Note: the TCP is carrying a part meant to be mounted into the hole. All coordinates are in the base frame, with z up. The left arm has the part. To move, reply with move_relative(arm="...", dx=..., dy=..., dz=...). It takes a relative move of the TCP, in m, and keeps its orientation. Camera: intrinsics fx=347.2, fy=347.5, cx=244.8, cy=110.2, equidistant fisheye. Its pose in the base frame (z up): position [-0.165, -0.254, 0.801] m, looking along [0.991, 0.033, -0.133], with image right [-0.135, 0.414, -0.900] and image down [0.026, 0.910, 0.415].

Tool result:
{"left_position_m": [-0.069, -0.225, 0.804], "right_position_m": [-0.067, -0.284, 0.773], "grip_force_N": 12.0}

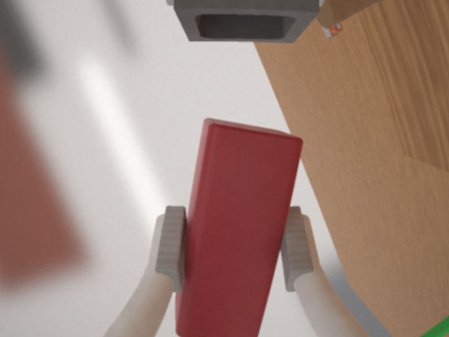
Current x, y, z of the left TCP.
[-0.069, -0.225, 0.804]
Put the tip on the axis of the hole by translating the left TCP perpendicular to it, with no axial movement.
move_relative(arm="left", dx=0.000, dy=-0.001, dz=0.002)
